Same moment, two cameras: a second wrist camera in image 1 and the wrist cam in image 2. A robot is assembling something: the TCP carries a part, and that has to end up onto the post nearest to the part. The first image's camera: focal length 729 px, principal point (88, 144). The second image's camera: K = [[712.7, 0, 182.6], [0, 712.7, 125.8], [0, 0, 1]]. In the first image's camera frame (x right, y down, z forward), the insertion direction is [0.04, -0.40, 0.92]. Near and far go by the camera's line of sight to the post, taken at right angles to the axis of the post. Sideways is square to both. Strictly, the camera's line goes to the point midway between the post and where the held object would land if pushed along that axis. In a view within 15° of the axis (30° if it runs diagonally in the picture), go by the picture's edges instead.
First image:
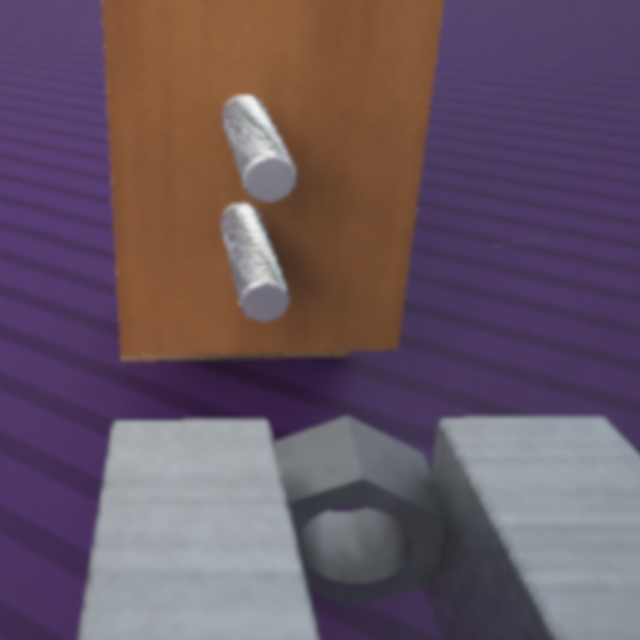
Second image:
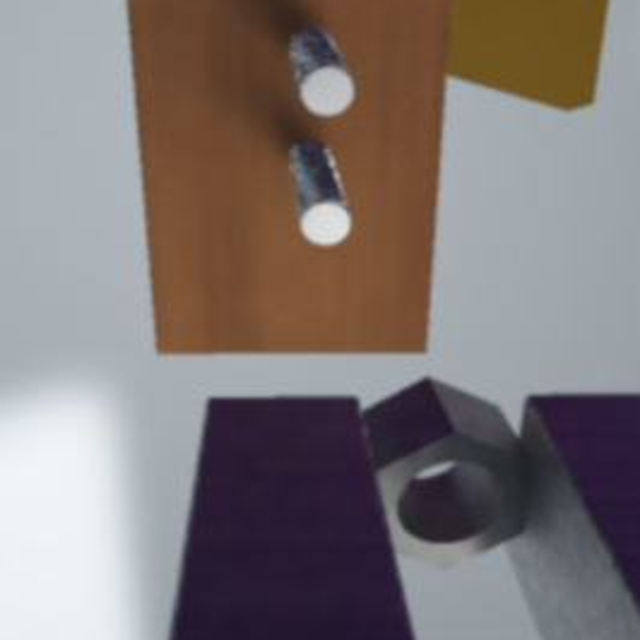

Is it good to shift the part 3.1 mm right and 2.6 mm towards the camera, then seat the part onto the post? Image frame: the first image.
Not yet. Swing the part's tail end 5 degrees right, pivoting on its leading end. Then make that move, and slide it straight on.
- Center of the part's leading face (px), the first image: (340, 476)
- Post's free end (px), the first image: (270, 179)
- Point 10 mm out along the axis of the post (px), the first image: (289, 224)
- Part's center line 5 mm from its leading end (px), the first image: (354, 544)
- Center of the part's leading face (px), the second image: (421, 440)
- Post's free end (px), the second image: (326, 223)
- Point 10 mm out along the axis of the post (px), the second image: (337, 269)
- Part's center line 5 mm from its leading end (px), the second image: (449, 502)
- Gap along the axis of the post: 37.2 mm
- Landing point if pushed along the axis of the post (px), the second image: (344, 197)
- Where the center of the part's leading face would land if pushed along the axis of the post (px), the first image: (250, 207)
